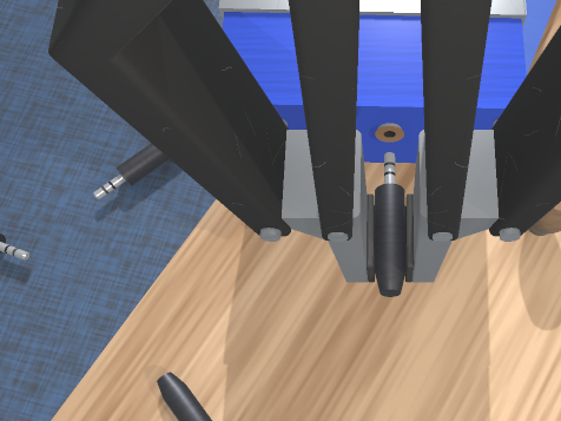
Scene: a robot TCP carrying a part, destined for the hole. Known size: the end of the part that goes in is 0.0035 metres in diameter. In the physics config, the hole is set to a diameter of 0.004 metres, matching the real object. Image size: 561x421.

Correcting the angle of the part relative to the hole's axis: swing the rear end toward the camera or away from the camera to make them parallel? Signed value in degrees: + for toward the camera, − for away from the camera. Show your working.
Tip at (389, 154)
30 mm back along its center line: (390, 237)
If it were straight, that would be at (389, 240)
The difference has a component of 3.3 px toward the camera
At about 1.21 px/mm, that's 3.3 / 1.21 = 2.7 mm
Its rear end leans asin(2.7 / 30) = 5° that way, so its tip points away from the camera
Answer: -5
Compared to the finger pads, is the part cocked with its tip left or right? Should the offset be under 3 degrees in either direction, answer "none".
none
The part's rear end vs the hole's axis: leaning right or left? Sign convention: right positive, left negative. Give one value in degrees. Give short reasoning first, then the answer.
Tip at (389, 154)
30 mm back along its center line: (390, 237)
If it were straight, that would be at (389, 240)
The difference has a component of 0.5 px right
At about 3.27 px/mm, that's 0.5 / 3.27 = 0.2 mm
Its rear end leans asin(0.2 / 30) = 0° that way
Answer: 0
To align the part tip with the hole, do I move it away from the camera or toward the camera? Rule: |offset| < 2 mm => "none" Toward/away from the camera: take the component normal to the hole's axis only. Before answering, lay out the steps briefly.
Tip at (389, 154), hole at (389, 134)
Gap along the axis ≈ 7.2 mm
Pushed straight in, it lands at (389, 134)
Its miss has a component of 0.3 px away from the camera
Scale that way ≈ 1.68 px/mm
Offset = 0.3 / 1.68 = 0.2 mm
Answer: none
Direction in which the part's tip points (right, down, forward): [0.00, -0.93, 0.37]
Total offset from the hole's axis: 0.2 mm
